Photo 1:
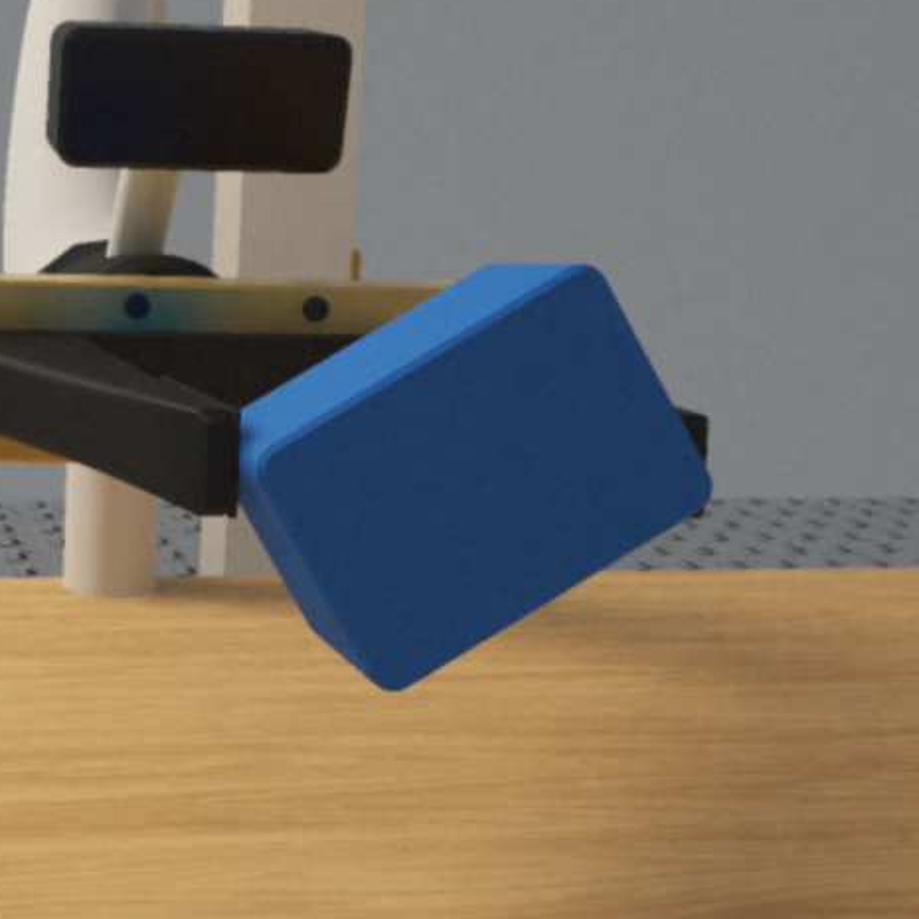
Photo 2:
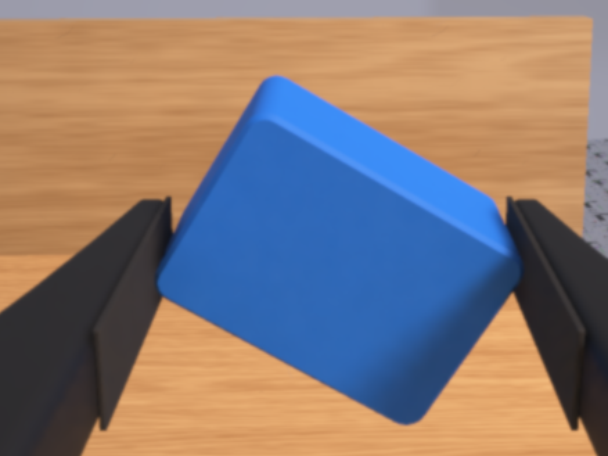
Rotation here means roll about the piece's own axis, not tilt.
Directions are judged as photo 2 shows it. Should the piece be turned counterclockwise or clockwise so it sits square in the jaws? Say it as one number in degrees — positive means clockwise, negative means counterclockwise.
-31
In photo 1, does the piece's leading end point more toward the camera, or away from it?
Toward
